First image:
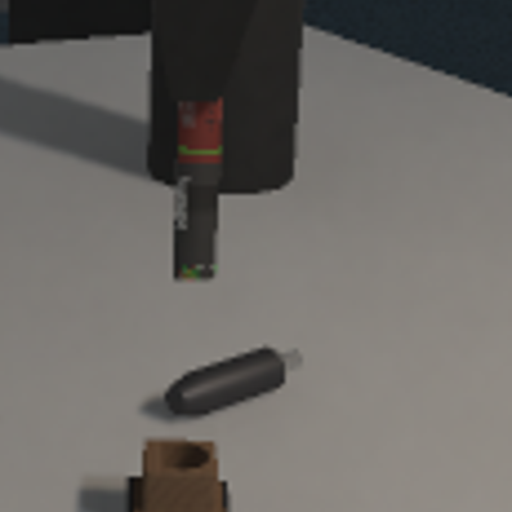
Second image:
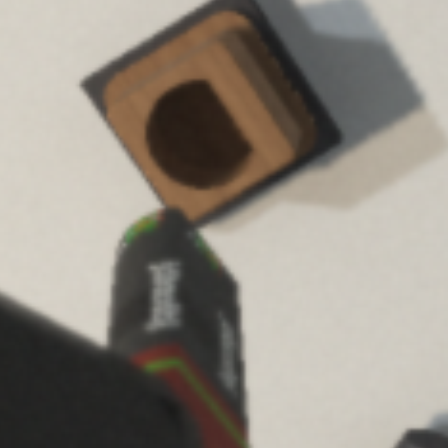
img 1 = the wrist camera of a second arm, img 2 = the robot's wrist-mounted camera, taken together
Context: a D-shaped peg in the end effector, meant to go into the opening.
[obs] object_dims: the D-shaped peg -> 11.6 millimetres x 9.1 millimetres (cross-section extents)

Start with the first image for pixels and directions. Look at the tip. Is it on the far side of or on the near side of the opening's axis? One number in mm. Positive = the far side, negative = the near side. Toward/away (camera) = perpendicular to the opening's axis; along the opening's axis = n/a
3
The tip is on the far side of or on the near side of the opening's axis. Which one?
far side
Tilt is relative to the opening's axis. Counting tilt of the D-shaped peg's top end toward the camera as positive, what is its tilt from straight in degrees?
-11°
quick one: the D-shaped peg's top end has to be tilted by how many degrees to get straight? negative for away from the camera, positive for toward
+11°
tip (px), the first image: (188, 275)
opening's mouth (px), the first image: (180, 455)
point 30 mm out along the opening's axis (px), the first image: (186, 333)
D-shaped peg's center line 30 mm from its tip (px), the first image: (193, 138)
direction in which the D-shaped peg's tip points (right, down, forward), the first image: [-0.03, 0.98, 0.19]
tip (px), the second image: (179, 264)
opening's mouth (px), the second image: (202, 134)
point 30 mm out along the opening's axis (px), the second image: (173, 200)
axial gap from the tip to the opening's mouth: 42 mm
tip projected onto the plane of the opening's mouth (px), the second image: (218, 157)
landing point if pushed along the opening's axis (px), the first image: (179, 449)
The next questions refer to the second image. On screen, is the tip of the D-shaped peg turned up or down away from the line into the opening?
up
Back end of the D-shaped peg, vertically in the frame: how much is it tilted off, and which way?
9°, down
